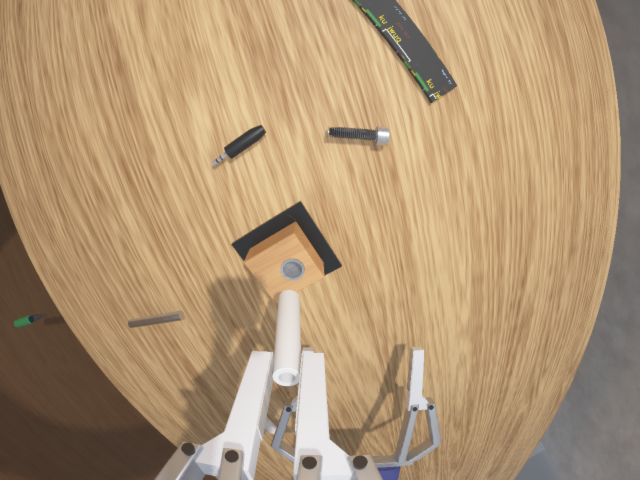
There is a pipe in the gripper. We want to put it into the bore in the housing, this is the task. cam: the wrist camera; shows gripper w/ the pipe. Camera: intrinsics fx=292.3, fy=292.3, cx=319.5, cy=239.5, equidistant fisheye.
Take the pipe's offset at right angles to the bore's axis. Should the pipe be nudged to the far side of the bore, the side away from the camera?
No

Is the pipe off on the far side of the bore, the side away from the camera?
Yes

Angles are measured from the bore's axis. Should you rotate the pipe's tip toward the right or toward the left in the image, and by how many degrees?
Toward the right, 3°

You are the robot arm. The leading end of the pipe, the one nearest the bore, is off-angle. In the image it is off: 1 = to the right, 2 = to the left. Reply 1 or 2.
2
